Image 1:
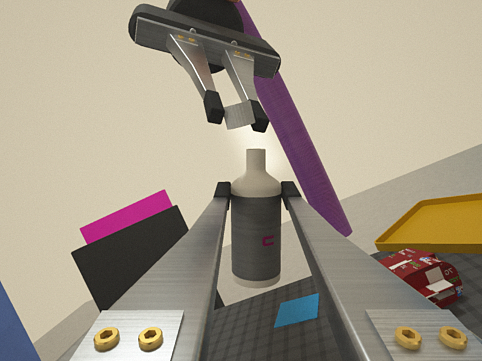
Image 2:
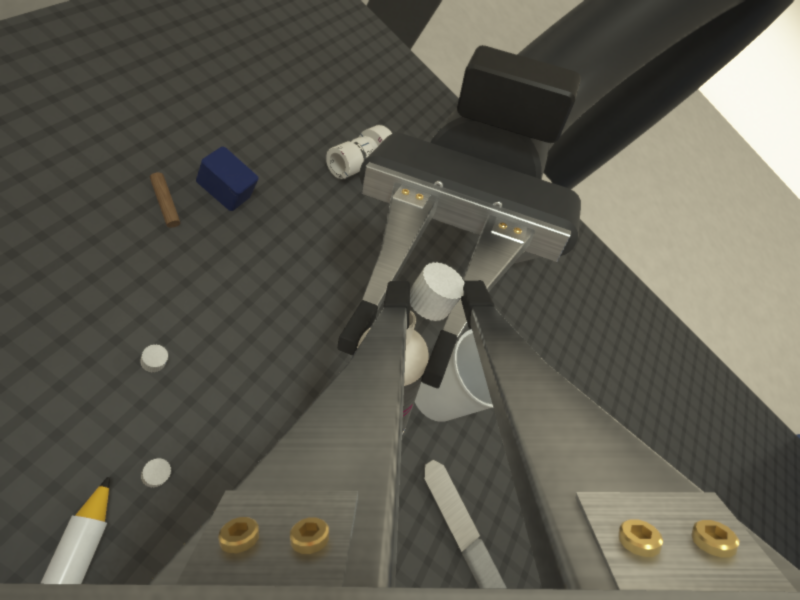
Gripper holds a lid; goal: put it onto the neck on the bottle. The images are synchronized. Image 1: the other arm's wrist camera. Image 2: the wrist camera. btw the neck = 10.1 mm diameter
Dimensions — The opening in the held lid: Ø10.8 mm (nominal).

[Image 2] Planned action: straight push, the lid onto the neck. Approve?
Not yet. Tilt the lid's rear end 15° left and 3° toward the camera, pivoting on its leading end. Move the lid 7.3 mm left and 0.9 mm away from the camera. Then push it straight on.
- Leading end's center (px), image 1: (241, 125)
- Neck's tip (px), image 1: (255, 148)
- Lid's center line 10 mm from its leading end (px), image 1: (236, 106)
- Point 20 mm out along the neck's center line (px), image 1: (255, 109)
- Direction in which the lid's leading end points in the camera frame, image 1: [0.25, 0.94, 0.24]
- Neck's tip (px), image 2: (401, 317)
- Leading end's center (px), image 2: (428, 302)
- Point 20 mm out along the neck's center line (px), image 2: (411, 277)
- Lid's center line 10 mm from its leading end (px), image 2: (442, 282)
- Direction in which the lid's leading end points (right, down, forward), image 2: [-0.40, 0.62, 0.68]
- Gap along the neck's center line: 11.8 mm
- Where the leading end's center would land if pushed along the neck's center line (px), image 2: (421, 325)
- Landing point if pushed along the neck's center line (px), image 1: (241, 149)
